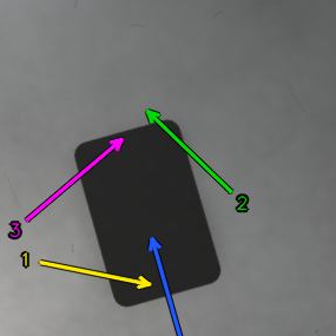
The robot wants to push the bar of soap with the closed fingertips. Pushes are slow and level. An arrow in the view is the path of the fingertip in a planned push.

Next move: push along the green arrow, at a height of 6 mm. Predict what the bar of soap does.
It slides, and turns counterclockwise by about 20° (seen from above).
